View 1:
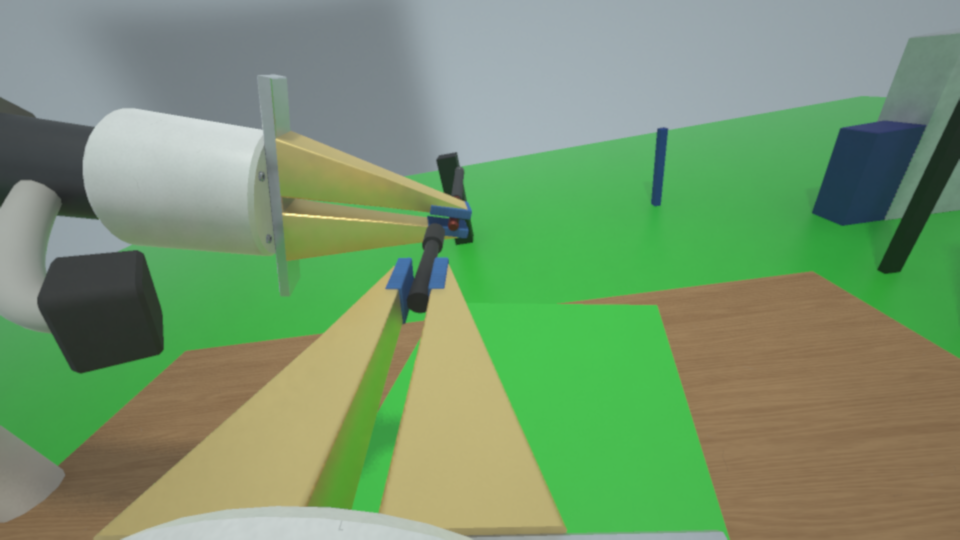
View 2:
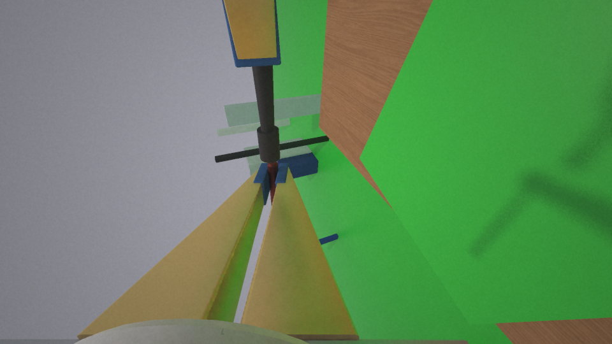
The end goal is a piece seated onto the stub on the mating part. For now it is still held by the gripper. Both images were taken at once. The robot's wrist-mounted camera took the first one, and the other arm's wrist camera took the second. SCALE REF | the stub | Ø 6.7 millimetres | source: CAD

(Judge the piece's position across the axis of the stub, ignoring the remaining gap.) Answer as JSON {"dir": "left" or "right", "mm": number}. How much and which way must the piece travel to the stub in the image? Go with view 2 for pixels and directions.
{"dir": "right", "mm": 1}
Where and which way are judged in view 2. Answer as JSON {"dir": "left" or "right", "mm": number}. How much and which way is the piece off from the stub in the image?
{"dir": "left", "mm": 1}
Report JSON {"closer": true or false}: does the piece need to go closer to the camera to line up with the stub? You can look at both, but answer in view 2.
{"closer": false}
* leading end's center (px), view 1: (435, 232)
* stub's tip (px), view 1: (453, 227)
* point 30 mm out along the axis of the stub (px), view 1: (450, 249)
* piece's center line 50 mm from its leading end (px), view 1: (424, 278)
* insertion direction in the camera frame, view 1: [-0.02, -0.51, 0.86]
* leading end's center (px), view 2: (270, 157)
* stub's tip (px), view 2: (272, 162)
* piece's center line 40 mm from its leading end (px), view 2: (263, 83)
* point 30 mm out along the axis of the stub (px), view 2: (269, 117)
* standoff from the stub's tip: 10 mm
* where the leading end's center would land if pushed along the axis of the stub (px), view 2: (271, 172)
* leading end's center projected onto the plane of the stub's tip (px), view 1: (437, 225)
